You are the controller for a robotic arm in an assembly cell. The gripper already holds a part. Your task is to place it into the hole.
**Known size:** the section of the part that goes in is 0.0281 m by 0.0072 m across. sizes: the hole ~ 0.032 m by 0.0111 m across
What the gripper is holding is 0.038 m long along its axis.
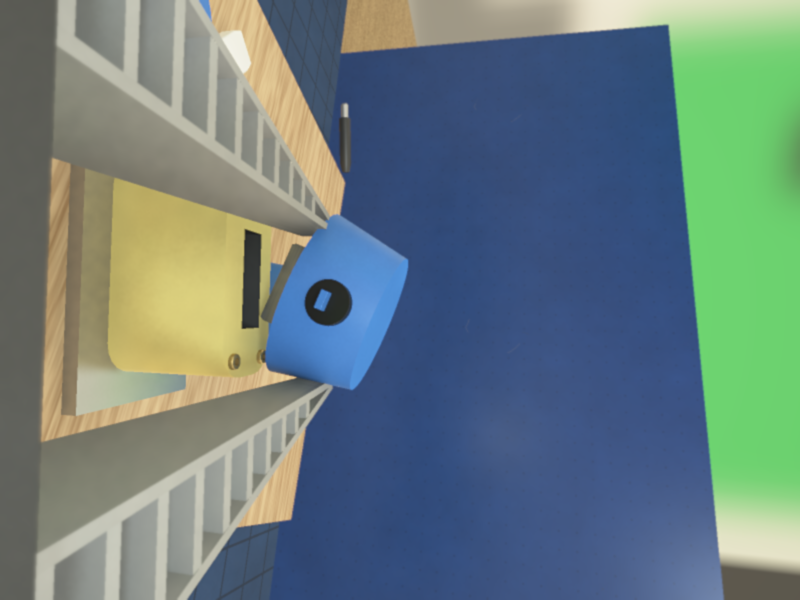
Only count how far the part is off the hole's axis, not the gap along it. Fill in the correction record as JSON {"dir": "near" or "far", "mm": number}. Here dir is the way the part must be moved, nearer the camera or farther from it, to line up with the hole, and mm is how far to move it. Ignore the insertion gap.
{"dir": "near", "mm": 8.4}
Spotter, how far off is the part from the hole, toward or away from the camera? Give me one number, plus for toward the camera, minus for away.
-8.4 mm
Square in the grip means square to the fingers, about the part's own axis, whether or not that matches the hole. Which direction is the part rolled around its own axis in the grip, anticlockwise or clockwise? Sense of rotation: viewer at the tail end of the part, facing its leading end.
Clockwise
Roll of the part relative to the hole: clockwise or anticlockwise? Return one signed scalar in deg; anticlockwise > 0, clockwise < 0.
-6
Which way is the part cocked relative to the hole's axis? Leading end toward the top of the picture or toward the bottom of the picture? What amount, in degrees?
Up, 21°
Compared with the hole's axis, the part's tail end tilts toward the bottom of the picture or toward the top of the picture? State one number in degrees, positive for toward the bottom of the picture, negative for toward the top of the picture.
21
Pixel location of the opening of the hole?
(251, 279)
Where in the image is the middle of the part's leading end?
(280, 281)
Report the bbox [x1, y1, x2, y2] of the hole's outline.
[241, 228, 261, 329]
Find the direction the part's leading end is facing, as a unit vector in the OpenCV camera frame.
[-0.91, -0.37, 0.18]
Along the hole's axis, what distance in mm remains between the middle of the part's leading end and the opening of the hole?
6.0 mm
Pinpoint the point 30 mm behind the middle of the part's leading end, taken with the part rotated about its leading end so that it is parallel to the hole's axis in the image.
(364, 282)
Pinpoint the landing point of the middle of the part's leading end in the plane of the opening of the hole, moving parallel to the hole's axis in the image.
(264, 281)
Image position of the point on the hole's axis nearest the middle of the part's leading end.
(268, 280)
